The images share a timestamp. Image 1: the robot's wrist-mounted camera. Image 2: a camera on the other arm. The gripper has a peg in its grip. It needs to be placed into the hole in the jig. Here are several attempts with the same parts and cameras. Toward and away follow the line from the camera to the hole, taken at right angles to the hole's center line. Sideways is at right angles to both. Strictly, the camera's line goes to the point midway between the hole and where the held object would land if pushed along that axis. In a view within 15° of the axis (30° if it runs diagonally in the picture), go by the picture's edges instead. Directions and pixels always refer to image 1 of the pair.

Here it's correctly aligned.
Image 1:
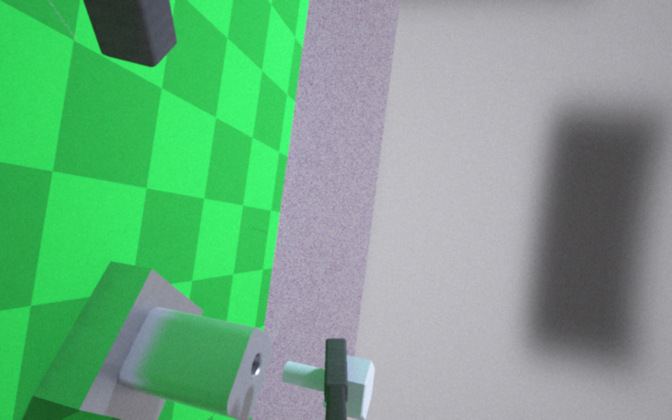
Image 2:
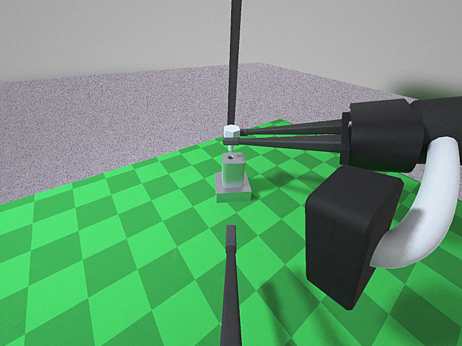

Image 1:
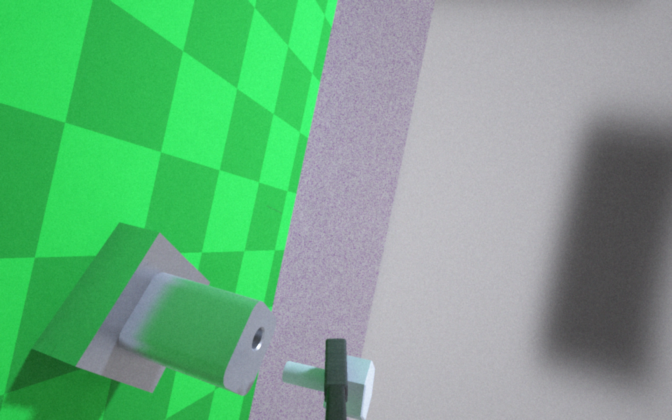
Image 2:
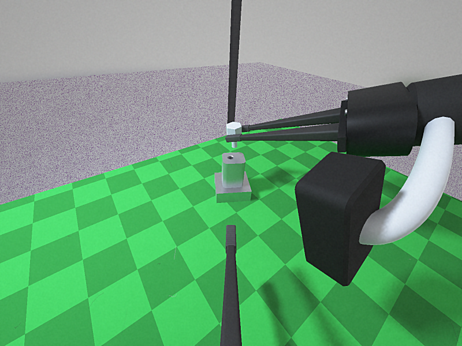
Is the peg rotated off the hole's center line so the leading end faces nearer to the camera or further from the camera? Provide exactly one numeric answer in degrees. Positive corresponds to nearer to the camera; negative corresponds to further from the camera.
1
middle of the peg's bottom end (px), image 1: (286, 371)
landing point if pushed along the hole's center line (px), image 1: (259, 362)
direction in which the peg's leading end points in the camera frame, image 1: [-0.96, -0.12, 0.26]

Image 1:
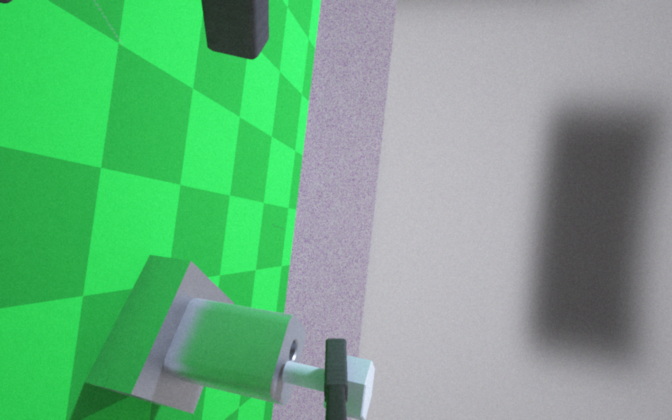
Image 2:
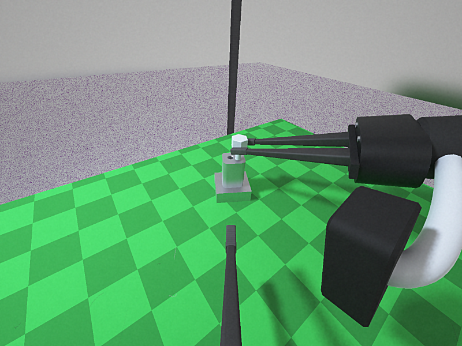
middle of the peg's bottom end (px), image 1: (286, 371)
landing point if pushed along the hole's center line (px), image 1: (282, 370)
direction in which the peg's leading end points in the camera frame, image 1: [-0.96, -0.12, 0.26]
